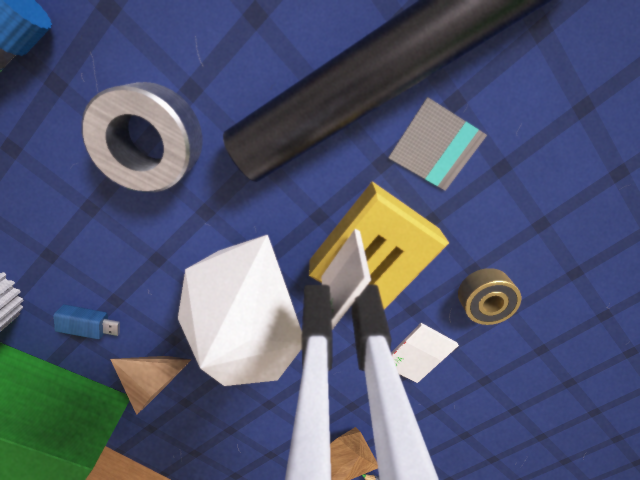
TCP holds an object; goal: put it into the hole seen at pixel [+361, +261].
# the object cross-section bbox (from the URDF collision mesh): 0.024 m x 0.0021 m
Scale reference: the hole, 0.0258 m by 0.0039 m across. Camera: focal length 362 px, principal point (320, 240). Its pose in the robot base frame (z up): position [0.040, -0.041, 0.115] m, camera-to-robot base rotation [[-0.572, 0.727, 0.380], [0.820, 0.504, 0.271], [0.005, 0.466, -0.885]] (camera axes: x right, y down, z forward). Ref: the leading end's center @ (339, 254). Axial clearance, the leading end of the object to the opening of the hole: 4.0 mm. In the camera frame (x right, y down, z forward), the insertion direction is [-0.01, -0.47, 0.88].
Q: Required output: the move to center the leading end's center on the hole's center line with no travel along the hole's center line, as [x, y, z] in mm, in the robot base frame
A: [-0.6, 10.5, 0.0]
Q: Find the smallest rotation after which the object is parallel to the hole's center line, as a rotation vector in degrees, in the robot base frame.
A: [0, 0, 0]
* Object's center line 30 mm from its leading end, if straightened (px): (345, 303)
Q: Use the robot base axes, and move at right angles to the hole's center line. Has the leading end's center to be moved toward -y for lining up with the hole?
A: No
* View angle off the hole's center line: 32°
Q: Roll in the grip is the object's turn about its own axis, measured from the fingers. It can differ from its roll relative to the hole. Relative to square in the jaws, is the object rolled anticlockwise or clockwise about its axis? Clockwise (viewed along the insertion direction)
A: Clockwise
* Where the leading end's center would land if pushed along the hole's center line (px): (339, 249)
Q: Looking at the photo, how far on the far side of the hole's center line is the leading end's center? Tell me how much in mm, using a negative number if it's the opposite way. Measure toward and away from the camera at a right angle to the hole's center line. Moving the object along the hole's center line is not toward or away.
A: -7.0
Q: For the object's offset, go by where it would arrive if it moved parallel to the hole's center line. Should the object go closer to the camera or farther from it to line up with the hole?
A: Farther
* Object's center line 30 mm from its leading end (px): (345, 303)
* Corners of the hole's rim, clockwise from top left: (378, 235), (386, 240), (346, 285), (338, 281)
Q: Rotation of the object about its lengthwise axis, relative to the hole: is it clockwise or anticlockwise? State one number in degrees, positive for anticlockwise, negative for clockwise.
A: 5
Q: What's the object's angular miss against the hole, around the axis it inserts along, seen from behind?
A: 5 degrees counterclockwise
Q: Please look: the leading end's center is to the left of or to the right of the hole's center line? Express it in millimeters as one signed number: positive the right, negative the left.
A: -7.9
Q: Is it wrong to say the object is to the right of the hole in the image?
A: Yes
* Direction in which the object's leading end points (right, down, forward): [-0.01, -0.47, 0.88]
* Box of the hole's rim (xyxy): [338, 235, 386, 285]
